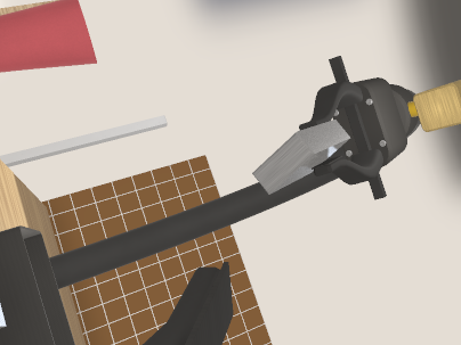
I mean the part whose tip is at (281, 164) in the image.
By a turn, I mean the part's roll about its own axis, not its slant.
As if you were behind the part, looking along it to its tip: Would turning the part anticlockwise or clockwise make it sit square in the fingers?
Anticlockwise
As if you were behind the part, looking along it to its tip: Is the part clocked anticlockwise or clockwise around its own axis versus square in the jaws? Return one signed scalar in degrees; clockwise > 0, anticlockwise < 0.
23.1
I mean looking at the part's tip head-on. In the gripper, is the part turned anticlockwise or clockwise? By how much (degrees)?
Anticlockwise, 23.1°
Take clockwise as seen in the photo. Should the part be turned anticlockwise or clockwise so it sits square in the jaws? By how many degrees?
Clockwise, 23.1°
